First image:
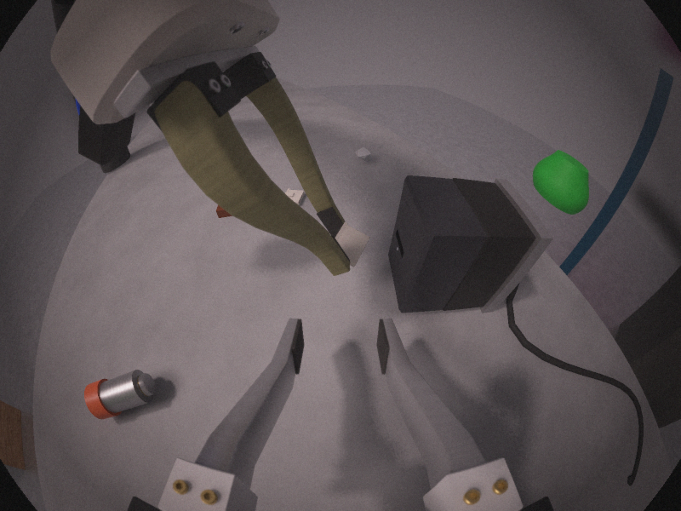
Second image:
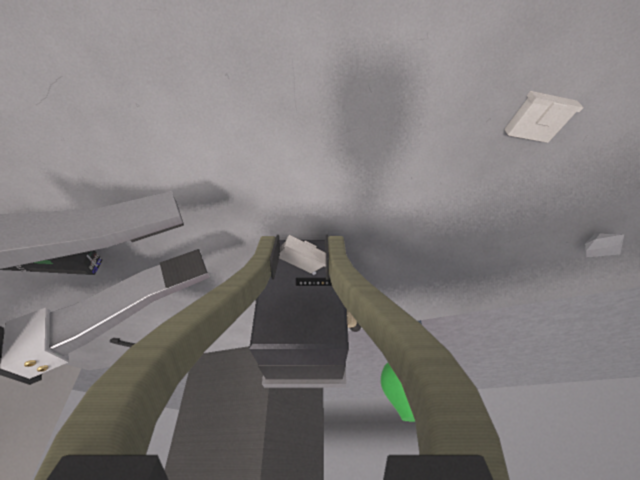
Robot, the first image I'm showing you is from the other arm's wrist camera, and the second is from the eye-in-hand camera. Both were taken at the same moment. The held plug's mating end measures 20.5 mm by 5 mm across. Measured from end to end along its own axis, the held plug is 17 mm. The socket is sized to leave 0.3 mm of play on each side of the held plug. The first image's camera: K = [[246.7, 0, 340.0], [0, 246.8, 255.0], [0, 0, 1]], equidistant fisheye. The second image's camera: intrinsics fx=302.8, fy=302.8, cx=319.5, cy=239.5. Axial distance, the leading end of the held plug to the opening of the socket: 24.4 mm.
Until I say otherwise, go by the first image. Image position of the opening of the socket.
(399, 242)
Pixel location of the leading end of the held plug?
(362, 252)
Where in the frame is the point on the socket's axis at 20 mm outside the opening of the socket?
(367, 242)
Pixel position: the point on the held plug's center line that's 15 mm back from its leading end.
(339, 239)
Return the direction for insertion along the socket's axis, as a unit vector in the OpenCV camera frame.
[1.00, -0.01, 0.03]
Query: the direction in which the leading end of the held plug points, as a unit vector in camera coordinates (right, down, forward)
[0.88, 0.47, -0.06]
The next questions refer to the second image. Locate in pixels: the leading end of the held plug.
(295, 260)
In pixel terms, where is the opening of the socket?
(313, 281)
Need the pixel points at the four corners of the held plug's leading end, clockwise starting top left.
(278, 247), (314, 264), (311, 273), (275, 256)
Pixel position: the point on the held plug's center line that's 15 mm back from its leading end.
(306, 252)
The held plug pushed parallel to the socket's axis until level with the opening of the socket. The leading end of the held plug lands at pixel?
(298, 284)
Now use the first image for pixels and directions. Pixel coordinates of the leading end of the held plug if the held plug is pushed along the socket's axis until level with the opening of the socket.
(403, 251)
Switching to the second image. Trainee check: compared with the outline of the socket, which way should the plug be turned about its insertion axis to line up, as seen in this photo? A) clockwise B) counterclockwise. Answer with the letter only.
B
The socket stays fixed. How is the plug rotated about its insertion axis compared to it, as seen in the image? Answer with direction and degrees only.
clockwise 15 degrees
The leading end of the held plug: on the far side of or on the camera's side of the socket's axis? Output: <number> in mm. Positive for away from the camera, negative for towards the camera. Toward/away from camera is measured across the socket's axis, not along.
-1
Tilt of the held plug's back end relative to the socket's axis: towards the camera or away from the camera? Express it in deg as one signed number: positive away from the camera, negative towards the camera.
-18
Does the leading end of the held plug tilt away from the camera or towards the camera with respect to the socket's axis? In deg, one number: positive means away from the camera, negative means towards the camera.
18
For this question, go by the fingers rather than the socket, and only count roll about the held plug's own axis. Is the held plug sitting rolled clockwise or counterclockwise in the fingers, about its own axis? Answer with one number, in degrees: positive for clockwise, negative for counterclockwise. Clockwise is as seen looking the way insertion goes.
18
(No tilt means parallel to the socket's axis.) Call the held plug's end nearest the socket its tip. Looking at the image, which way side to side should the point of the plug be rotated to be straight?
Right
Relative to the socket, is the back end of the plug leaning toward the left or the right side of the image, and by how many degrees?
Toward the right side, 24 degrees
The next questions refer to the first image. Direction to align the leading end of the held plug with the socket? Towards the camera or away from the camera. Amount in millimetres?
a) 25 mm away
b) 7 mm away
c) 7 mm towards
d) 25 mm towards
b
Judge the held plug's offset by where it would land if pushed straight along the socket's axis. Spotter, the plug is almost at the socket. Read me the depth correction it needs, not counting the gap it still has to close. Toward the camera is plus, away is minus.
-7 mm
